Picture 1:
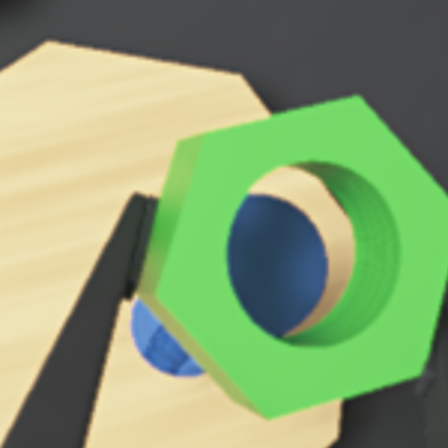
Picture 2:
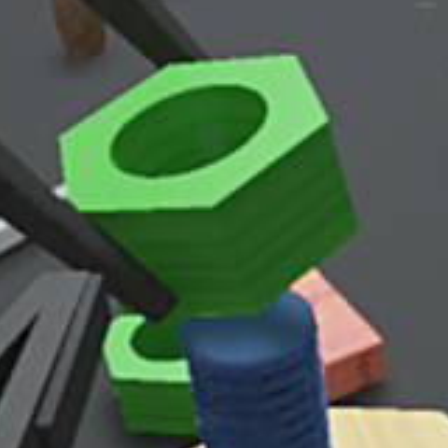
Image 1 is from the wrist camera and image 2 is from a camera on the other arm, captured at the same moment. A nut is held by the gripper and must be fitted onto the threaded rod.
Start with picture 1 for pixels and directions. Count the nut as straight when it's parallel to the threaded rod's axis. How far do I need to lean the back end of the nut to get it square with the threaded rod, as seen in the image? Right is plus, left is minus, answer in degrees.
-3.9°

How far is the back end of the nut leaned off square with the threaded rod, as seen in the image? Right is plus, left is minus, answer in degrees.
3.9°

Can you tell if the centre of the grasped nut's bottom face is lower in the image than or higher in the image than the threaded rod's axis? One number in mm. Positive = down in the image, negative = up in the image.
0.6

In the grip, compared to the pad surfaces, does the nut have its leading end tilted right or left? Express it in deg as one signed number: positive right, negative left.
-6.4

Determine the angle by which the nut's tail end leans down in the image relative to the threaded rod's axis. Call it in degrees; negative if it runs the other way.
9.6

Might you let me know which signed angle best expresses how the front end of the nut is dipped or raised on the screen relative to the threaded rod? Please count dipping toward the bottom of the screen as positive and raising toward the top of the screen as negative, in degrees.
-9.6°
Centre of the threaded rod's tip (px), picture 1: (259, 263)
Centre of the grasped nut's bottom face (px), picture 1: (275, 250)
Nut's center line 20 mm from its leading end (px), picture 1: (314, 253)
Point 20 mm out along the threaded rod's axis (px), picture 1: (286, 243)
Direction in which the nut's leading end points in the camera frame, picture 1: [-0.31, 0.20, 0.93]
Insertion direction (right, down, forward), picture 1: [-0.25, 0.36, 0.90]
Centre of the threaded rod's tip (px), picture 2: (247, 320)
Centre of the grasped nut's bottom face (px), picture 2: (231, 235)
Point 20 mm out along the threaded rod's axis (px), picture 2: (231, 220)
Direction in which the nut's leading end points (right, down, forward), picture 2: [0.21, 0.72, 0.66]
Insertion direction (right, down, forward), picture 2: [0.05, 0.78, 0.62]
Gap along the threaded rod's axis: 16.7 mm
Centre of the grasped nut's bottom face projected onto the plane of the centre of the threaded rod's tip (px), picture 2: (244, 317)
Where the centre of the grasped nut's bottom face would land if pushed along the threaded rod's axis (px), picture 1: (254, 267)

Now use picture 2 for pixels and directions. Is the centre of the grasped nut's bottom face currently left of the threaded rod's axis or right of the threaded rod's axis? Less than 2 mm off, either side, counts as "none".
none

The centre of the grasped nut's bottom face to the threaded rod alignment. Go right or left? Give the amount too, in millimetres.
Right, 0.4 mm

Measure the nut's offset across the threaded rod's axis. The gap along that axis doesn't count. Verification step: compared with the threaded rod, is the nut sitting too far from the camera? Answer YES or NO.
YES
